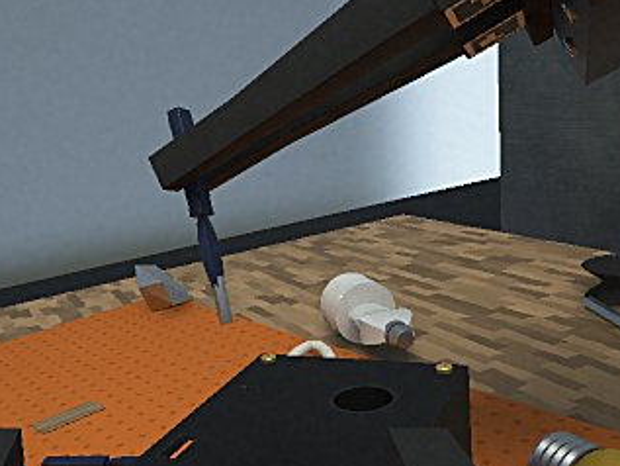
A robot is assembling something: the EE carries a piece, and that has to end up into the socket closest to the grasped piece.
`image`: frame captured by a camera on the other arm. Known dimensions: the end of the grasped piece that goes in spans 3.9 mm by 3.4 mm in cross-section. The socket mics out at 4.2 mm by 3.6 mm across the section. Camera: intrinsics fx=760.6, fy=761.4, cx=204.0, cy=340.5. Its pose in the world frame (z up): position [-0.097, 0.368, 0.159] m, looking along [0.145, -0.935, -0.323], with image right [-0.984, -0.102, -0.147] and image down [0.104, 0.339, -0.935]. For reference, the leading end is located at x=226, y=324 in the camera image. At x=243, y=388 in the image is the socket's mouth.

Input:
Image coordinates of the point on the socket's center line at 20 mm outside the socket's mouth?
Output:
x=233, y=324
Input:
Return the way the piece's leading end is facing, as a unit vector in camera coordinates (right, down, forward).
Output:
[0.22, 0.98, -0.02]
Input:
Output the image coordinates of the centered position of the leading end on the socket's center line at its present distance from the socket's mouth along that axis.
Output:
x=233, y=324
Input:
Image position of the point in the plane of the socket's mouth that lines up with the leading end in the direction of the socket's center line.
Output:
x=236, y=388
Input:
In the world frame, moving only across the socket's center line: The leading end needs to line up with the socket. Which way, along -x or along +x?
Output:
-x
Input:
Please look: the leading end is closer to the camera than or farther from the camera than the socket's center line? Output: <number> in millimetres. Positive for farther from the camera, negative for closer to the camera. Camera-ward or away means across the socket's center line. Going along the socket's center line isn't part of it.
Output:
+1.2
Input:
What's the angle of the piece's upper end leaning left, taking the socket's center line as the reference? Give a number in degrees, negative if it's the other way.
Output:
+5
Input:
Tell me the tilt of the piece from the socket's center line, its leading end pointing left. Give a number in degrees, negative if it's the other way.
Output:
-5
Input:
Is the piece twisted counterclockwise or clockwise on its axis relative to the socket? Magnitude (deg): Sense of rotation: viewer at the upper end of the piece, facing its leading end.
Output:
Hard to tell from this view: somewhere between 40° clockwise and 27° counterclockwise. I'd look again from closer, or from another side.
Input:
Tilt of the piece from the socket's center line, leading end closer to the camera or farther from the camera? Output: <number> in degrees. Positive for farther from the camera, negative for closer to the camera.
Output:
-20
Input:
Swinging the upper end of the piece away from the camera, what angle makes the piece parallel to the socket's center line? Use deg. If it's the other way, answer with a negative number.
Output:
-20
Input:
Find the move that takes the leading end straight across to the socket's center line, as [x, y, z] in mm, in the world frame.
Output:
[-2.1, 1.0, 0.0]
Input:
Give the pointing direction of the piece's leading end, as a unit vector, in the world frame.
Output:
[-0.12, 0.33, -0.94]
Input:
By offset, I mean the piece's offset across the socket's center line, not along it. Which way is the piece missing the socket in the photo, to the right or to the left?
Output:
It's missing it to the left.
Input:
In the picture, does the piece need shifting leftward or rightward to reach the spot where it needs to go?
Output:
It needs shifting rightward.
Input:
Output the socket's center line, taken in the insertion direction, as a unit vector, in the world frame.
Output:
[0.00, 0.00, -1.00]
